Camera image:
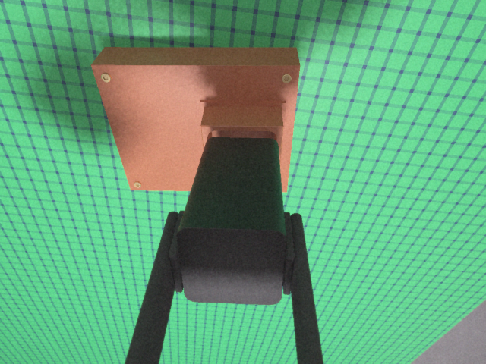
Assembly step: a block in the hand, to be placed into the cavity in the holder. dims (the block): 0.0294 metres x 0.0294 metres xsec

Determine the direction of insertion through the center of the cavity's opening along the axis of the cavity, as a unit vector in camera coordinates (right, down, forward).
[0.03, -0.68, 0.73]
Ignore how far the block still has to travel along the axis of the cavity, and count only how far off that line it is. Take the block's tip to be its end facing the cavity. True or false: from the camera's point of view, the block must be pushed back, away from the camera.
True
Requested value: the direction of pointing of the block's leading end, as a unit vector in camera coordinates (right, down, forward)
[0.05, -0.53, 0.85]
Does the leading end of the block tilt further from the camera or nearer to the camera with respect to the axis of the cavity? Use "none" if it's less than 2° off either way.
Further
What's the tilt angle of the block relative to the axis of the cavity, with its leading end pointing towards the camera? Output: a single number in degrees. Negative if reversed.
-11
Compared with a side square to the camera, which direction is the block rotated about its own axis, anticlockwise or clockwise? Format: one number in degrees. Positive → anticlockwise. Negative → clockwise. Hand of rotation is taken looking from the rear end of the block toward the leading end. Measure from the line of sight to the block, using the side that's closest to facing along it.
5
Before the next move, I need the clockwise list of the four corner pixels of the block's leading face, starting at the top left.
(205, 136), (278, 138), (275, 199), (209, 197)
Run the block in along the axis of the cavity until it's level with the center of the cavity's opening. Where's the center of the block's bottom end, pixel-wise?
(243, 147)
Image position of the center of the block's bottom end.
(242, 169)
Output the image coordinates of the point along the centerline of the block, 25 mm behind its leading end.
(238, 204)
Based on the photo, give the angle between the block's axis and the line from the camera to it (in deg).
30
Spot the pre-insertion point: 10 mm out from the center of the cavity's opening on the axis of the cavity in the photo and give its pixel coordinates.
(241, 172)
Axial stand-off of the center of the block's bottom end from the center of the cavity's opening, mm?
15 mm
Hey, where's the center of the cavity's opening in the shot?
(242, 158)
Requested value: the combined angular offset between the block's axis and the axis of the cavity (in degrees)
11
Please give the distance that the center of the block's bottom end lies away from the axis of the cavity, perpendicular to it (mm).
6
